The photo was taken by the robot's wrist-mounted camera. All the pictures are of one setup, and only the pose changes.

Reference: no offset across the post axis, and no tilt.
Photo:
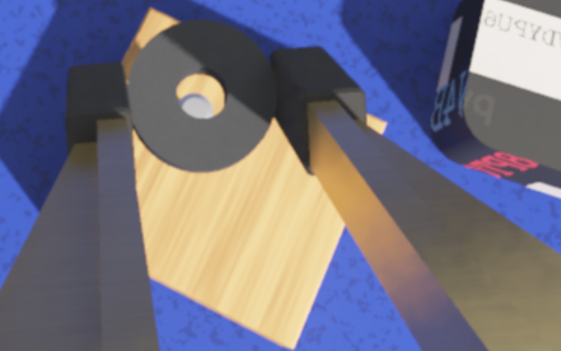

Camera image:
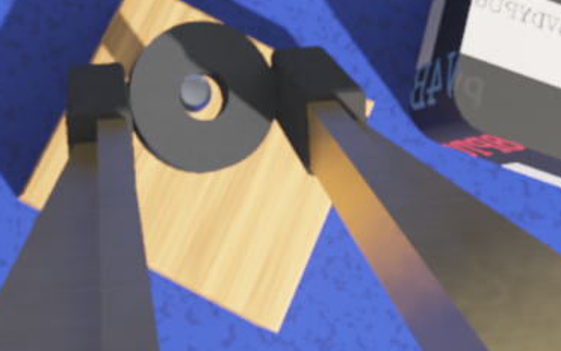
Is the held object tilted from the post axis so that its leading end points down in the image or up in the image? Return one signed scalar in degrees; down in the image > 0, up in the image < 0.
1

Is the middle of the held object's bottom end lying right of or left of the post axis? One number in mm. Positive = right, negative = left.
0.2

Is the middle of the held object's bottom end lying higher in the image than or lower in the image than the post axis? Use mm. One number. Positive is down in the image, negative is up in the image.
1.4

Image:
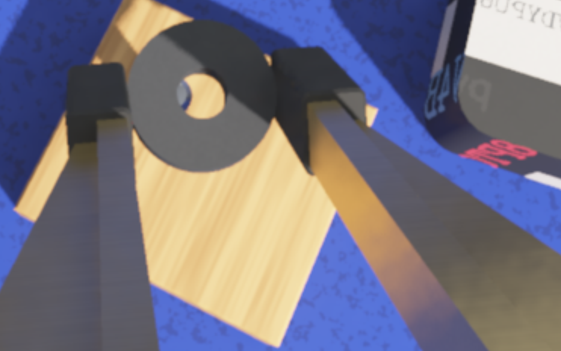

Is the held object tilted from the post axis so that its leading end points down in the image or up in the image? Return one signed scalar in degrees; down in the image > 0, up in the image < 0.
0

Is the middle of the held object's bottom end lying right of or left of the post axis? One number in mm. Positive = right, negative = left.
4.2

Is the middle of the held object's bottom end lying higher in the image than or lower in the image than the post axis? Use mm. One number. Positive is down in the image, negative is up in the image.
0.7

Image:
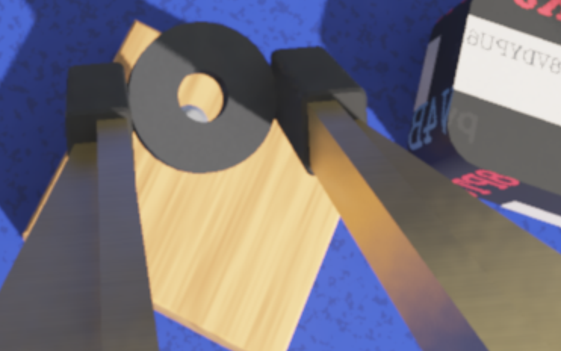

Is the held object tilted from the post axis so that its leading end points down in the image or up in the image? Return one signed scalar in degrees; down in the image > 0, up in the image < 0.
-7

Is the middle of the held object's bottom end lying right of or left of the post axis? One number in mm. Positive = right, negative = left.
-0.1

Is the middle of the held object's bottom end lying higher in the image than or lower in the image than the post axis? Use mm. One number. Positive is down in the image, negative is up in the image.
-2.0

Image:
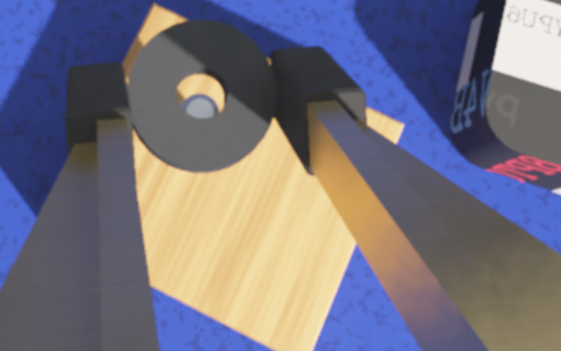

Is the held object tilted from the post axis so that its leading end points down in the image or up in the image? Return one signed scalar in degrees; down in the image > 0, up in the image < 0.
0

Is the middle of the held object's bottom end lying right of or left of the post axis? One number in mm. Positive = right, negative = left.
-0.1

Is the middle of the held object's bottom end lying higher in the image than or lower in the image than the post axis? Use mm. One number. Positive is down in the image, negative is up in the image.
-2.1

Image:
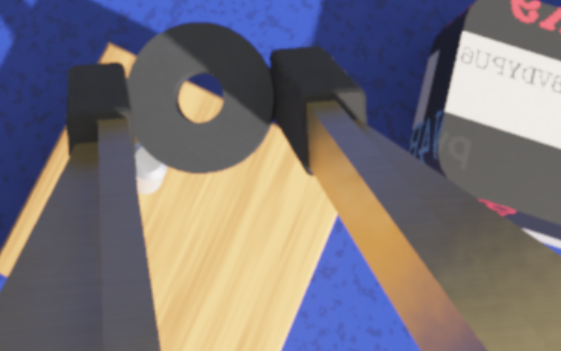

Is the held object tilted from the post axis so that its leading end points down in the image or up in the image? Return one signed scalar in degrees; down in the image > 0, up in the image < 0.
-7

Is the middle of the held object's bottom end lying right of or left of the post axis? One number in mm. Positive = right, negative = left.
8.6

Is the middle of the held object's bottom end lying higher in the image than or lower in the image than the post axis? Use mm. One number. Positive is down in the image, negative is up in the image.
-9.1

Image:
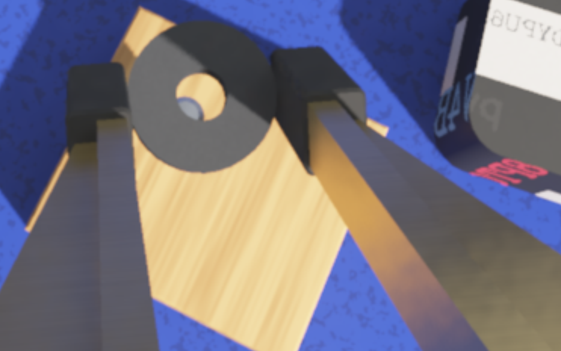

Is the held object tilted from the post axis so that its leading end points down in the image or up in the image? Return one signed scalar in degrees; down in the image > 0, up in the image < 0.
-3

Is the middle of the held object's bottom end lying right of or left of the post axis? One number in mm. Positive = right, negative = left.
2.3

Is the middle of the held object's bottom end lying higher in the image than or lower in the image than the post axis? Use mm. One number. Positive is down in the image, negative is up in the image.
-2.4

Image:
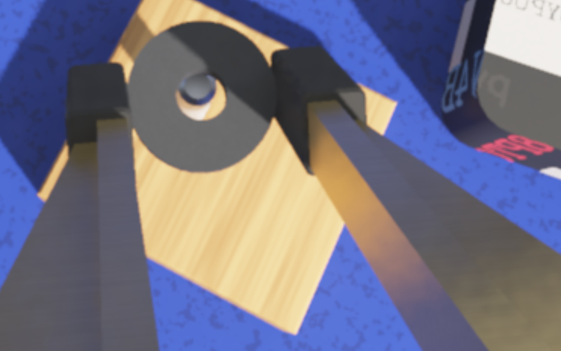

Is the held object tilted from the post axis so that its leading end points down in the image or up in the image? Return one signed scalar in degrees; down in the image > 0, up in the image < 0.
-1

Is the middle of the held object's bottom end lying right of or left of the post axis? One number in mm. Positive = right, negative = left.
0.2

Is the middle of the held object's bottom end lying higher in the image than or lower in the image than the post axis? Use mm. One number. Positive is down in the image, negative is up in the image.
2.5
